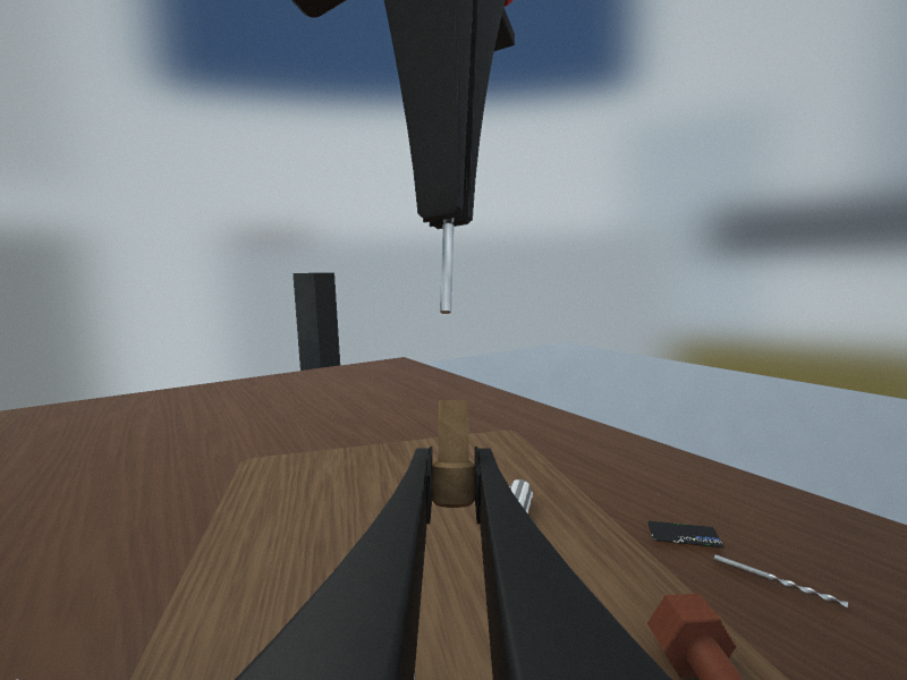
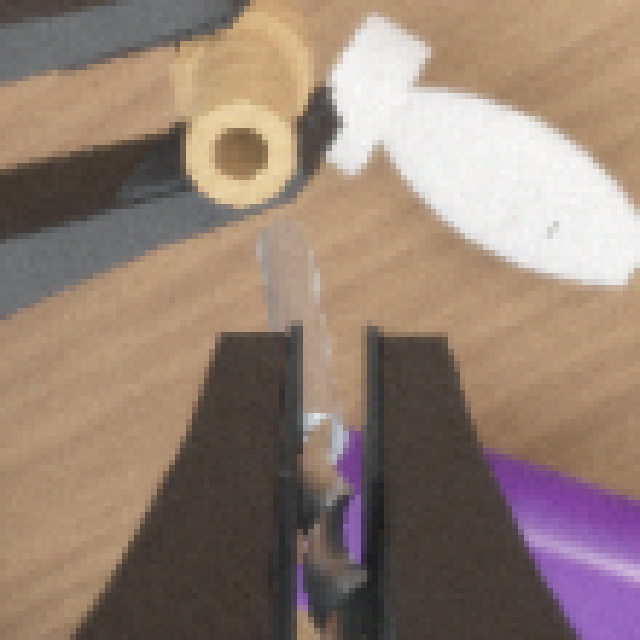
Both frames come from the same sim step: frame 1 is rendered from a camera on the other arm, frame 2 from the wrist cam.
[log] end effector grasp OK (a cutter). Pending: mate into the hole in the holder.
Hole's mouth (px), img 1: [453, 400]
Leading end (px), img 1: [445, 312]
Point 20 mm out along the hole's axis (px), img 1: [453, 322]
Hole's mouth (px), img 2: [240, 154]
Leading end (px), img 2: [283, 239]
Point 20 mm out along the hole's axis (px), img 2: [238, 271]
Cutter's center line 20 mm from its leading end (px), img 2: [307, 393]
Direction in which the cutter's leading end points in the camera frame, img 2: [-0.09, -0.22, 0.97]
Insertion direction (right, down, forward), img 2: [-0.04, -0.21, 0.98]
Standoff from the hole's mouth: 23.4 mm
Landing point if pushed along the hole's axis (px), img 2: [280, 106]
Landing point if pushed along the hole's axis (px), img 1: [445, 400]
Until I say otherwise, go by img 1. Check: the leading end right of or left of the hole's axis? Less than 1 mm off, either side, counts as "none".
Left
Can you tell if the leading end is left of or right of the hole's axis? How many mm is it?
2.2 mm left
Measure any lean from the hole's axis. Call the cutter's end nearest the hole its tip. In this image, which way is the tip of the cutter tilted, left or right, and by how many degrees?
Left, 2 degrees
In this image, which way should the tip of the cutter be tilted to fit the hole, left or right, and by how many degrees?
Right, 2 degrees
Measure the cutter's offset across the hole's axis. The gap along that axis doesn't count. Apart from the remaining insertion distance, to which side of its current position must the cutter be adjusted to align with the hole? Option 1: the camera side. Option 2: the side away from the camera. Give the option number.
1
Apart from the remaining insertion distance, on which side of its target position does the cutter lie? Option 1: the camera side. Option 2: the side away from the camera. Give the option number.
2
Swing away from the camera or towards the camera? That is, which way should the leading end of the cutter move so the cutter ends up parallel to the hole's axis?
Away
